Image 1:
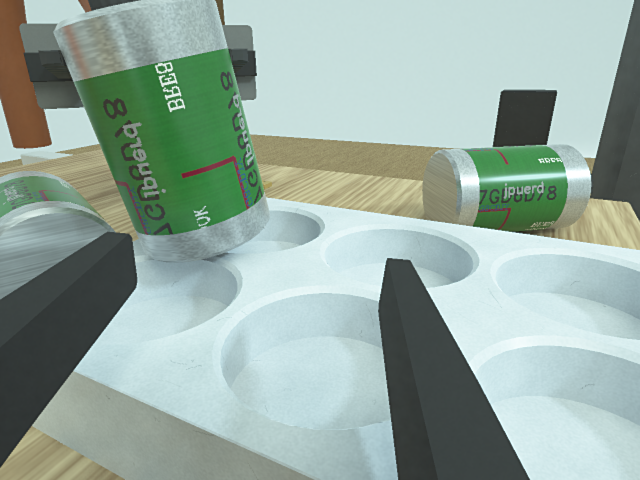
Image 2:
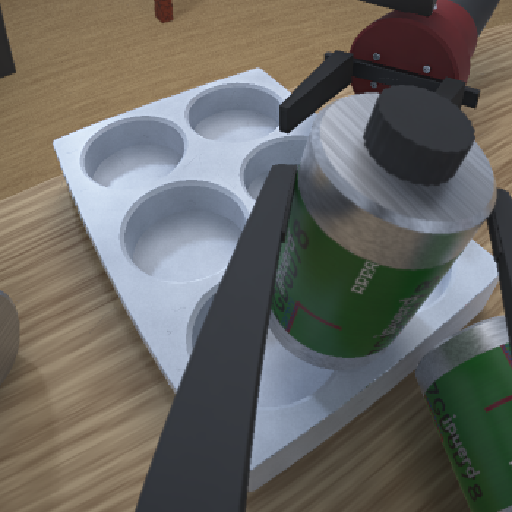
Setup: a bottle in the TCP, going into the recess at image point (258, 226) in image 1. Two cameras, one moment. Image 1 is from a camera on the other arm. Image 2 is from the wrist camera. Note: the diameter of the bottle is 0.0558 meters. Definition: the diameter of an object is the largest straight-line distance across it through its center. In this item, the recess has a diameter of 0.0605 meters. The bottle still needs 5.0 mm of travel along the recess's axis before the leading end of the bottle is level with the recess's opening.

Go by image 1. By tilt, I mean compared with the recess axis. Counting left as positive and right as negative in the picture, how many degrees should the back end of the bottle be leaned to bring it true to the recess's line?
-10.7°
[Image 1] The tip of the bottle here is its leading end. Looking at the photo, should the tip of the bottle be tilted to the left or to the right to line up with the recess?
To the left.
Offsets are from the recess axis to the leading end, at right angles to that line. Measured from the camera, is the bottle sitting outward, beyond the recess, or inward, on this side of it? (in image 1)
Inward
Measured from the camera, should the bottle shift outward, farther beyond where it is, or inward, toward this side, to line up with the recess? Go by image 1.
Outward
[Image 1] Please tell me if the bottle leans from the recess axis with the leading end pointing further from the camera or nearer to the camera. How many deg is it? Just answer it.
1.1° further
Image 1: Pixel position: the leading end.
[209, 232]
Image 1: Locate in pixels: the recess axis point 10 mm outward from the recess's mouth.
[257, 206]
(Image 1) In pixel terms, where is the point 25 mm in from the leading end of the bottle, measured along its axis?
[191, 178]
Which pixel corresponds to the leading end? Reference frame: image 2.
[330, 308]
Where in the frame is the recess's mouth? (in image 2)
[265, 334]
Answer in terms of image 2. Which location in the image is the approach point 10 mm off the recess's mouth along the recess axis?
[264, 322]
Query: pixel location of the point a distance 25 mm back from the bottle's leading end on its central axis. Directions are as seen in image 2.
[347, 274]
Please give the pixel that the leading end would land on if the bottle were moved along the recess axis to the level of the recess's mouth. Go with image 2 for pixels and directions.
[329, 314]
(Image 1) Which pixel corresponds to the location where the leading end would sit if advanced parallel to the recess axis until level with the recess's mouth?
[210, 243]
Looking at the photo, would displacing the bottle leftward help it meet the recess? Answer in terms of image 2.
Yes
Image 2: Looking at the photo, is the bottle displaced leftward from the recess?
No
